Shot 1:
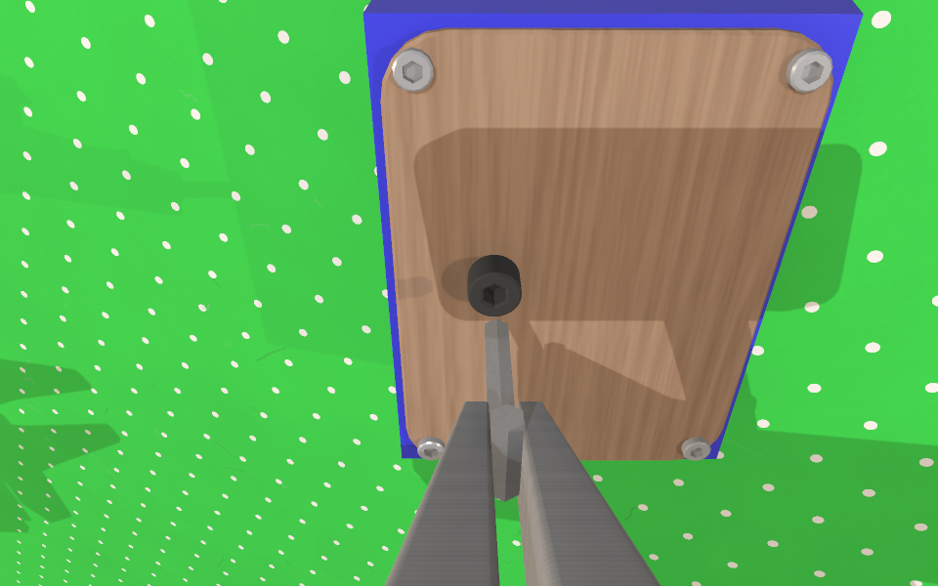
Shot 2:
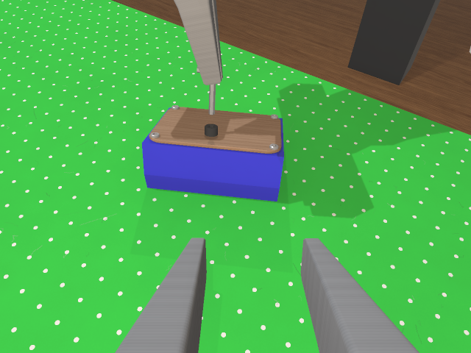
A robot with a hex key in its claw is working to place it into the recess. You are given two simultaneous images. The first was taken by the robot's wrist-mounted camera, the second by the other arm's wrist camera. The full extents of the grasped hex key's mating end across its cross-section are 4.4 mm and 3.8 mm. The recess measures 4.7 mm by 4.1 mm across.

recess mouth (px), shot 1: (494, 296)
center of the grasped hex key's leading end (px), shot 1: (496, 328)
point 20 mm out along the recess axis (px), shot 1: (499, 371)
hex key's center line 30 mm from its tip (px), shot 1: (504, 472)
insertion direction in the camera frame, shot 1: [0.00, -0.57, 0.82]
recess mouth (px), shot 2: (211, 126)
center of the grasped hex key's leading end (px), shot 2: (211, 114)
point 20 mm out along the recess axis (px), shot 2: (212, 99)
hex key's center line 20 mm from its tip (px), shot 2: (212, 86)
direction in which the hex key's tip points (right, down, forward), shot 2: [-0.06, 0.86, 0.50]
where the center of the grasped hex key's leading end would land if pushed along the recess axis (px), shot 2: (211, 126)
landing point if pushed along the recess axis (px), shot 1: (494, 296)
